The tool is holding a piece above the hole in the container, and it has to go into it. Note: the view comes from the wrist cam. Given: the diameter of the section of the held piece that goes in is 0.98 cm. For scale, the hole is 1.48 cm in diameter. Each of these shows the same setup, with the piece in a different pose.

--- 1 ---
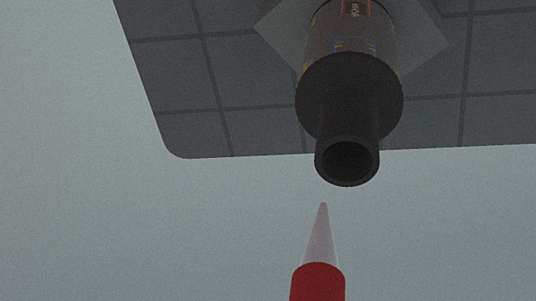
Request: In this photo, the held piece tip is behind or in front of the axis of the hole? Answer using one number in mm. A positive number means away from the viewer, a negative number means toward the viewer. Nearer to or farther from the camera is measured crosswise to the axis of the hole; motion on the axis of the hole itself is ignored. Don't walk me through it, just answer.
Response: 1.7

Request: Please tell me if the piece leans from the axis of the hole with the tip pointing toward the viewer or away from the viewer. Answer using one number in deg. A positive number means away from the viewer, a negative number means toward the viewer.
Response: 4
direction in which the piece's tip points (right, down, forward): [0.07, -0.57, 0.82]

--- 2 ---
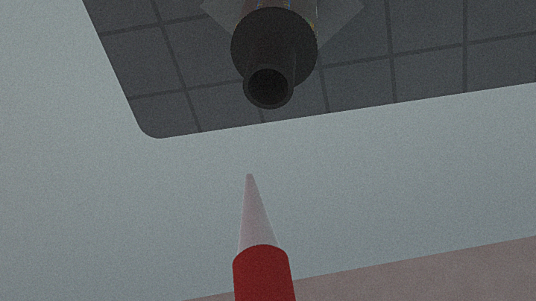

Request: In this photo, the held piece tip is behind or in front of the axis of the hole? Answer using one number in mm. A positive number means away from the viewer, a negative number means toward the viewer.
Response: -9.9

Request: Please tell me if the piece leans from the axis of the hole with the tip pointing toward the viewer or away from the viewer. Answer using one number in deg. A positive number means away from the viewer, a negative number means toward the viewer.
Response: -4
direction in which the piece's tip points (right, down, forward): [-0.17, -0.68, 0.72]

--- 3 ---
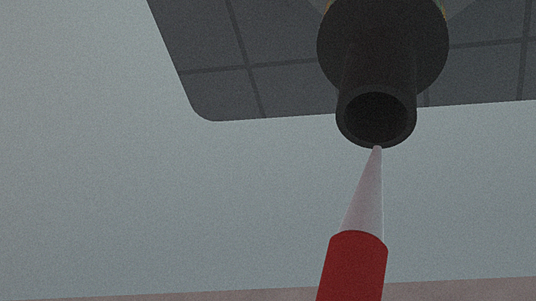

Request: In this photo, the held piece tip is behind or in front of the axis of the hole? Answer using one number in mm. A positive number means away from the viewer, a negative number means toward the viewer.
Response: 4.0

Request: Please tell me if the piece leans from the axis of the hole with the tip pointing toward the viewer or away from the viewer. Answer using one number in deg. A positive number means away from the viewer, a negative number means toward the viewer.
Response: -9
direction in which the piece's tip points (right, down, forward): [0.23, -0.77, 0.59]

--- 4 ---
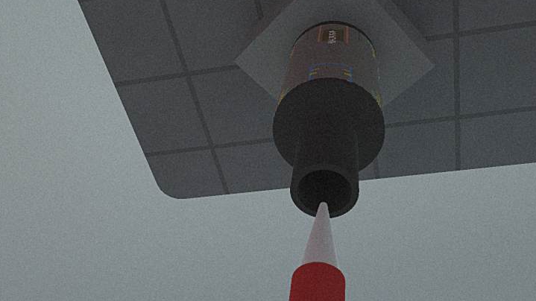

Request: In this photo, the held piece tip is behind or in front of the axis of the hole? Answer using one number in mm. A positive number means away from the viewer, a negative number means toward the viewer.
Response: 0.0

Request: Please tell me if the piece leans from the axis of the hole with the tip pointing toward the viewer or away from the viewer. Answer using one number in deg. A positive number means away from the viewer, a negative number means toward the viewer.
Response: 0
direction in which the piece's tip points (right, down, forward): [0.07, -0.57, 0.82]

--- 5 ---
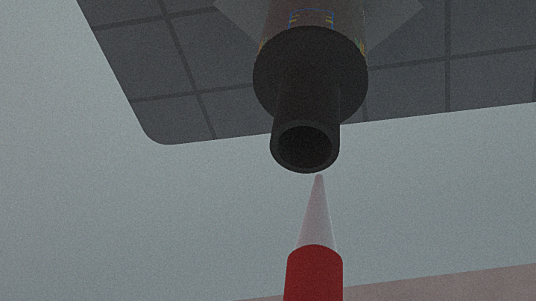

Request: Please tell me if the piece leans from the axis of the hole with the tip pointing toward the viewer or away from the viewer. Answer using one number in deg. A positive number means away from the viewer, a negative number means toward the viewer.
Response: 0
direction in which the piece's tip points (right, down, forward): [0.06, -0.67, 0.74]

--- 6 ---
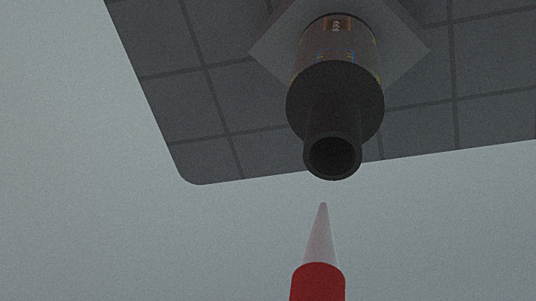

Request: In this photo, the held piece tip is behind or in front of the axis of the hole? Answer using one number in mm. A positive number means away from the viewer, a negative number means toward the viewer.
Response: -3.9

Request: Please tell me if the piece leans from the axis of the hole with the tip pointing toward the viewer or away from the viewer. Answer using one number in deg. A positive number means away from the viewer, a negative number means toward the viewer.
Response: 0
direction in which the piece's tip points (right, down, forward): [0.07, -0.57, 0.82]

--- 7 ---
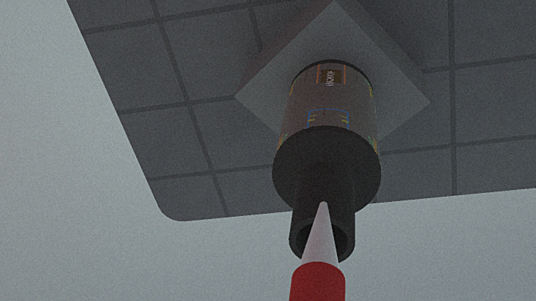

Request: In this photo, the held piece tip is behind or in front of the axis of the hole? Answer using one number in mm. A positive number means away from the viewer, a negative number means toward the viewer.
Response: -14.7

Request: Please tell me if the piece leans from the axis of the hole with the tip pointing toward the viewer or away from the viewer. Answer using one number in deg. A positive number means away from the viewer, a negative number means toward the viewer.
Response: 0
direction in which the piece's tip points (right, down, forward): [0.07, -0.57, 0.82]
